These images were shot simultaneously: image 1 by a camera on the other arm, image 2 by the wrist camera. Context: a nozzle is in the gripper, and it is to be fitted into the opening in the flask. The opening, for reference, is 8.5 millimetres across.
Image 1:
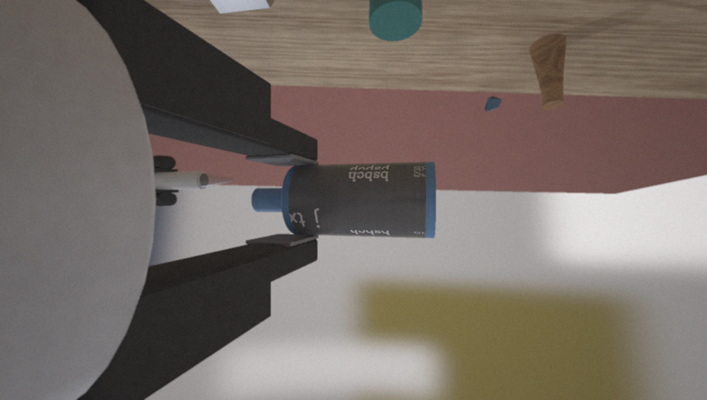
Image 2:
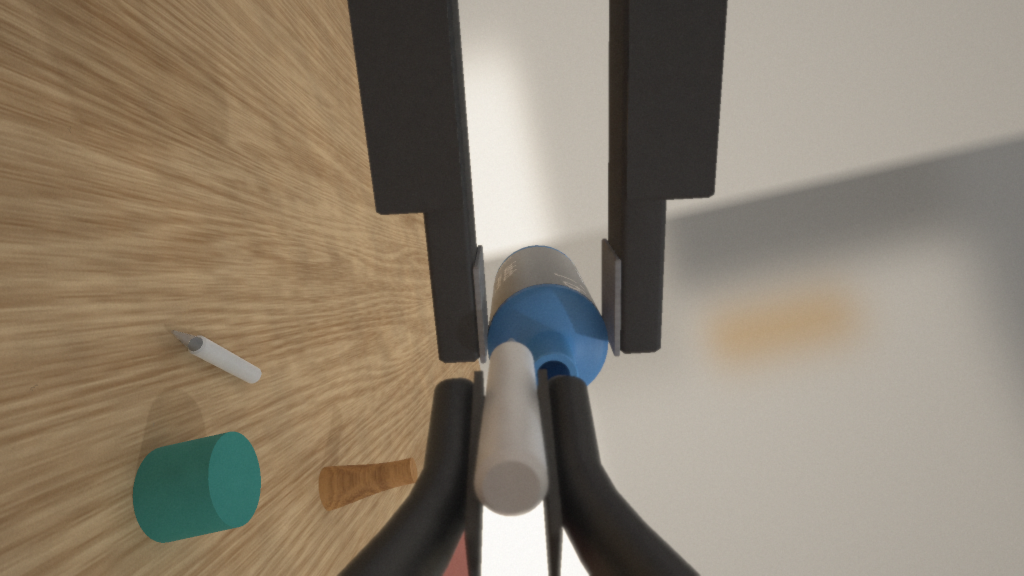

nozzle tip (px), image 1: (233, 179)
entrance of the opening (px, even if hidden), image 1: (257, 200)
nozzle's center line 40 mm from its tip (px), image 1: (160, 181)
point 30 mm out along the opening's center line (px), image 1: (207, 200)
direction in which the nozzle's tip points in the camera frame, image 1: [0.99, 0.00, -0.15]
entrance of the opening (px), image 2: (553, 376)
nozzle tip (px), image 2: (511, 340)
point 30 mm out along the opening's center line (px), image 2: (564, 436)
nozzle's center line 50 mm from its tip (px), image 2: (511, 433)
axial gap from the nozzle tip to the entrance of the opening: 0.58 cm
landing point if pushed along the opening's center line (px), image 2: (511, 332)
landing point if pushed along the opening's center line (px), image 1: (244, 179)
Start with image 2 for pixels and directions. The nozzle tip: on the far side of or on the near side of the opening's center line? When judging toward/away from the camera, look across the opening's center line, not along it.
near side
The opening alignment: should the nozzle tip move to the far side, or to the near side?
far side
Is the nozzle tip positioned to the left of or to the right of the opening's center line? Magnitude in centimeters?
left, 0.92 cm
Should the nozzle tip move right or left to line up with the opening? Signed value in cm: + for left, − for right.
-0.92
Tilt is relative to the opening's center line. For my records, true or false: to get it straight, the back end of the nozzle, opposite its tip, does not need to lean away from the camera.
False
